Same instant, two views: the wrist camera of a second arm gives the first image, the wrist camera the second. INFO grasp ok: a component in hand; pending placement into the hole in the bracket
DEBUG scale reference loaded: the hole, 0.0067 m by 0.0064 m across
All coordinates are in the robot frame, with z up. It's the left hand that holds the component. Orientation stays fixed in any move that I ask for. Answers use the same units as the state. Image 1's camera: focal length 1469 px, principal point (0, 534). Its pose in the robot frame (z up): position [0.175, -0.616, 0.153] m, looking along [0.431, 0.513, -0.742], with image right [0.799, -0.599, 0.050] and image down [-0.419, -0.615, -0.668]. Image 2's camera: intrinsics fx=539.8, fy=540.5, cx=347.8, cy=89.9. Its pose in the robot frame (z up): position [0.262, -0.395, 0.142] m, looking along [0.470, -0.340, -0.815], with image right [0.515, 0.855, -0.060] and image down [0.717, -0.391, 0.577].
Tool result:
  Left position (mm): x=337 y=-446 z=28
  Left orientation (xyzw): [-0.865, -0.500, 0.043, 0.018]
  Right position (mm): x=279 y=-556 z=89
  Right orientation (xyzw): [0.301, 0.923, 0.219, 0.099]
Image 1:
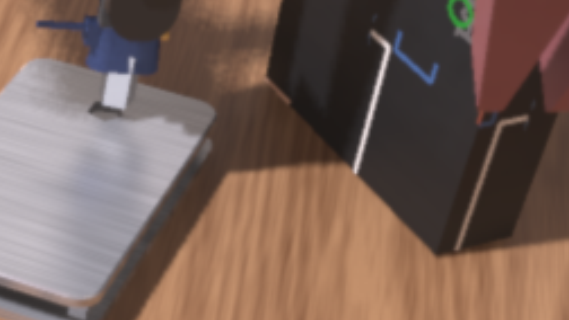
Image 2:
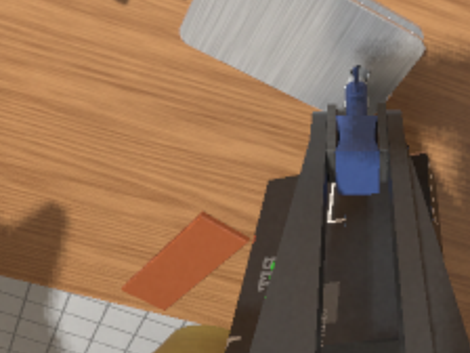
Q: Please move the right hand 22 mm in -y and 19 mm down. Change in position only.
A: x=0 y=-22 z=-19

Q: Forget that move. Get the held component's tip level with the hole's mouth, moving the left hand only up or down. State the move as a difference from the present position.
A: x=0 y=0 z=-3
